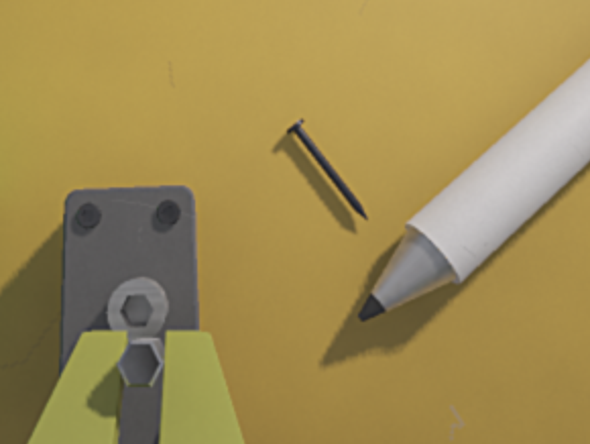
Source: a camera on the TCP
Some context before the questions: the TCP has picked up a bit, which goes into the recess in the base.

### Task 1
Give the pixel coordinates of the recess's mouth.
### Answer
[136, 310]
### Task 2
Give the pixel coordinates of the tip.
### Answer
[150, 355]
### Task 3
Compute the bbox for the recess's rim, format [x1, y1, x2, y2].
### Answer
[120, 294, 152, 327]
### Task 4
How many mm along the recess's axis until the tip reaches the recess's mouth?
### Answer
Unclear from nearly end-on: roughly 2 to 18 mm. A look from the side would help.
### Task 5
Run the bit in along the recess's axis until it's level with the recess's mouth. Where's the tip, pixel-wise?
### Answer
[153, 347]
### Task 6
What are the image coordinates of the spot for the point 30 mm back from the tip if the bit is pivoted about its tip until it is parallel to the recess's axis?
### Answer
[134, 391]
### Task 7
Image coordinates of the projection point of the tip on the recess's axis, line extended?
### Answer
[131, 316]
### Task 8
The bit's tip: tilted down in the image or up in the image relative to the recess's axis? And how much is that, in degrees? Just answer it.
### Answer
down, 6.1°
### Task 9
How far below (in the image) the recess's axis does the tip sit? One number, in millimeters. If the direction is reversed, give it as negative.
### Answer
6.1
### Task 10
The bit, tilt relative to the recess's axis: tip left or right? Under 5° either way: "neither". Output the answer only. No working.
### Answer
neither
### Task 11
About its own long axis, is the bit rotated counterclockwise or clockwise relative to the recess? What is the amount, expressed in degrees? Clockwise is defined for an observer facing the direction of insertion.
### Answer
clockwise, 2.2°
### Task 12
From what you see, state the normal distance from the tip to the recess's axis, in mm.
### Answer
7.0 mm
